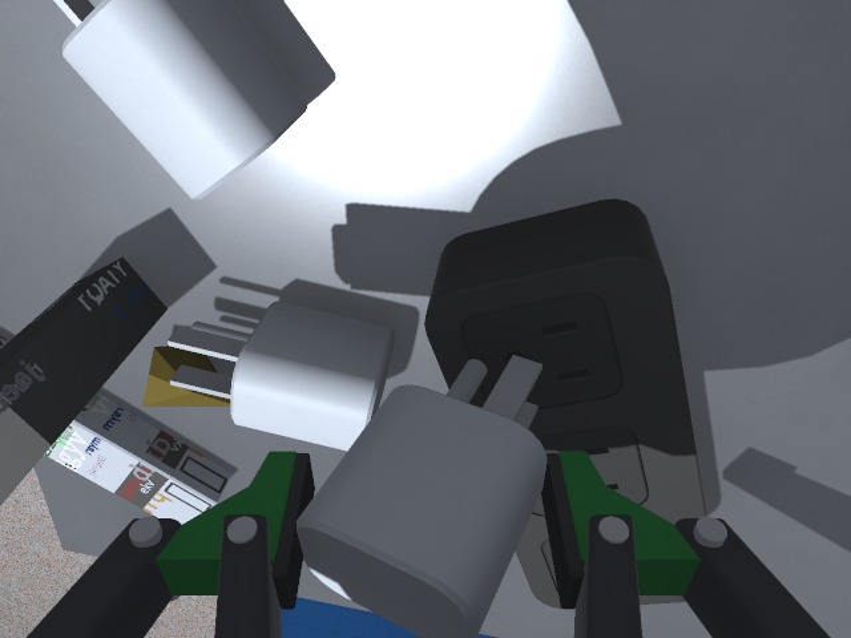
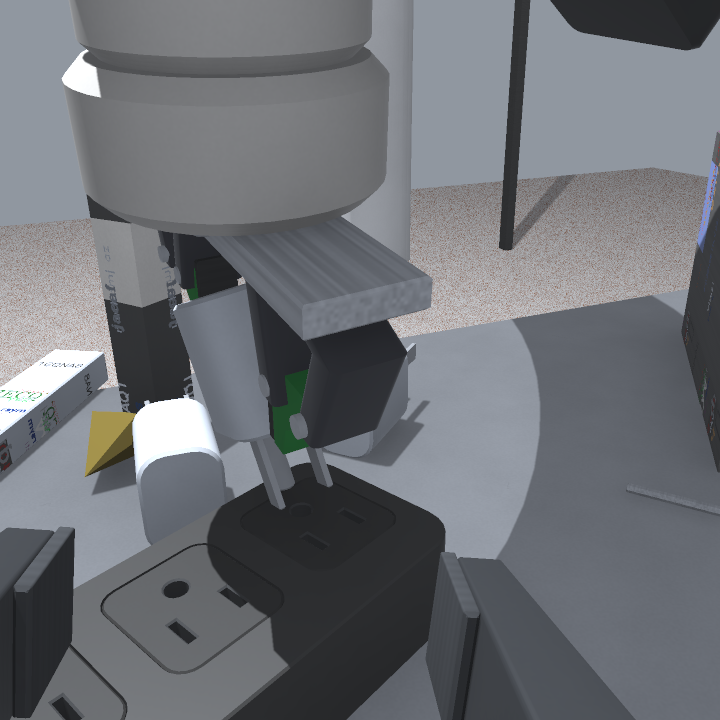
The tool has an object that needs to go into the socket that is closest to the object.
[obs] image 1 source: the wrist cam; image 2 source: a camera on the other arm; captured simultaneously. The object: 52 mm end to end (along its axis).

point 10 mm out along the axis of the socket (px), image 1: (542, 388)

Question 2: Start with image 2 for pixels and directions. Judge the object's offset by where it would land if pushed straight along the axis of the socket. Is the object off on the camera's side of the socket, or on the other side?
the other side

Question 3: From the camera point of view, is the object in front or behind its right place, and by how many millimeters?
Behind, 6.3 mm

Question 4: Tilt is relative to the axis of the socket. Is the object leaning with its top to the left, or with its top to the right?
Top to the left

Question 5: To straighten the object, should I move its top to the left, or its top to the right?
Top to the right
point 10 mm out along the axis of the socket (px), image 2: (316, 483)
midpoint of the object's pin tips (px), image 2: (294, 491)

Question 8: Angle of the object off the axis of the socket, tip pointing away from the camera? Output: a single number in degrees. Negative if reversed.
-15

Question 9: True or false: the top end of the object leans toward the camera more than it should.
False
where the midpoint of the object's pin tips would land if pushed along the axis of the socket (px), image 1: (504, 362)
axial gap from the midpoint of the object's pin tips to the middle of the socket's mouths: 4.0 mm
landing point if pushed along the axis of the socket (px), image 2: (295, 505)
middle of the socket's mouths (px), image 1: (542, 357)
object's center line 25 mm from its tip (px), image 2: (262, 396)

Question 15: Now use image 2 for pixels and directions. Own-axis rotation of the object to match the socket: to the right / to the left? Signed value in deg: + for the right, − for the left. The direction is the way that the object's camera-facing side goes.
+19
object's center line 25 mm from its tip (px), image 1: (451, 463)
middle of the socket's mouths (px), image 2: (318, 519)

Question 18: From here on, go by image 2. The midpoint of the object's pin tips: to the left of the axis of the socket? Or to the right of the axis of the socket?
left

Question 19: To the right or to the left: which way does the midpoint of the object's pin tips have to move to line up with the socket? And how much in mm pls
5.2 mm right
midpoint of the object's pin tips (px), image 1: (503, 374)

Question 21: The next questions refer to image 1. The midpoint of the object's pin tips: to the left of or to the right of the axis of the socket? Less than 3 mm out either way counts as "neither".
left

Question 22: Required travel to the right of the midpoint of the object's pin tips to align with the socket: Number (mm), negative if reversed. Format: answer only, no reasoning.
+8.0
